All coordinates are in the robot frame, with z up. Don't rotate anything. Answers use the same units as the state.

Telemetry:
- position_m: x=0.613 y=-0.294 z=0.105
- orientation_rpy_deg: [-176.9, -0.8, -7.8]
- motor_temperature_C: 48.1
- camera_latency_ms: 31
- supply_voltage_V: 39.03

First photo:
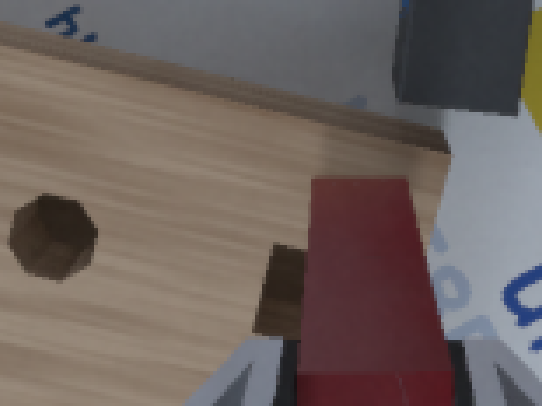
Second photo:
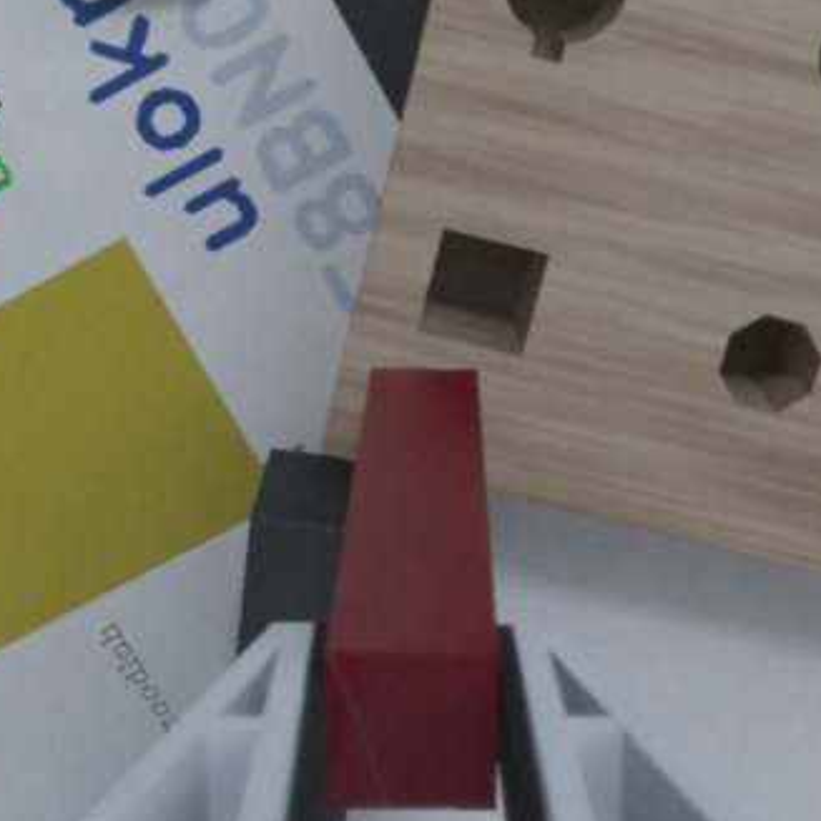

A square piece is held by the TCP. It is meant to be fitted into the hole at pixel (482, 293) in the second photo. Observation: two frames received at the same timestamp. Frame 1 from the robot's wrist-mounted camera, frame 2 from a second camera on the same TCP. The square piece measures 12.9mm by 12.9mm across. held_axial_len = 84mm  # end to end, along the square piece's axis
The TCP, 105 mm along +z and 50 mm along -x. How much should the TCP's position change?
x=-0.050 y=0.000 z=0.105
